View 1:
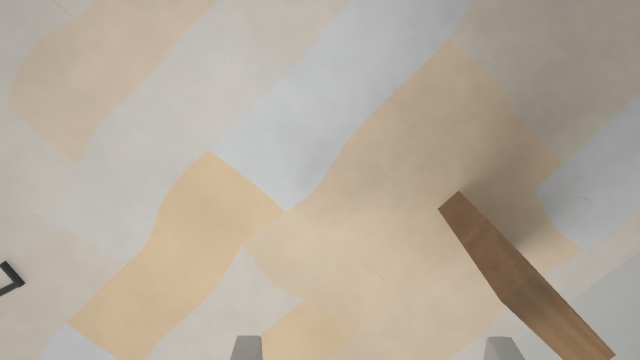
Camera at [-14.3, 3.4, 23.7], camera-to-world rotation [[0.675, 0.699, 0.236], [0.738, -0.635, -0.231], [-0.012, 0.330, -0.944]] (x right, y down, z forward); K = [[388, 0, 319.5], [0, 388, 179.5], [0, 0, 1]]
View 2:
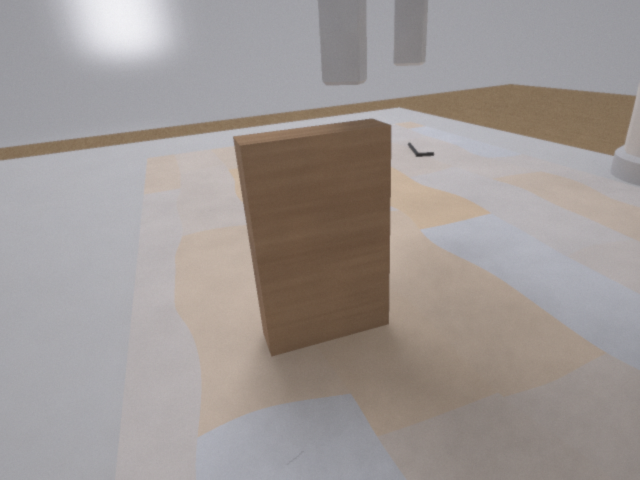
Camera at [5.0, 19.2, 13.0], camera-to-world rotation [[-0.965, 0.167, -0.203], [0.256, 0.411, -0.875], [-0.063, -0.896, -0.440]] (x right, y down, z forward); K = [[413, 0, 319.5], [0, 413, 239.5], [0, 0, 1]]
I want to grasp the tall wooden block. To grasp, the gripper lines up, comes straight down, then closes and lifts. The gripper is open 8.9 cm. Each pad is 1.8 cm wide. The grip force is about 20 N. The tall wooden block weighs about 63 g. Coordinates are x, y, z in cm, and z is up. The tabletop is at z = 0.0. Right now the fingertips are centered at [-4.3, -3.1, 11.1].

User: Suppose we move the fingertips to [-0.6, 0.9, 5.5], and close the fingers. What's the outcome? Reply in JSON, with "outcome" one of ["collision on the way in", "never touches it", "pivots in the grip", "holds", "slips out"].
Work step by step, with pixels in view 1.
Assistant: Open fingertips: [378, 274] and [544, 275]
Their height above the table: 5.5 cm
Way in: a finger hits the tall wooden block at [595, 344].
Answer: {"outcome": "collision on the way in"}
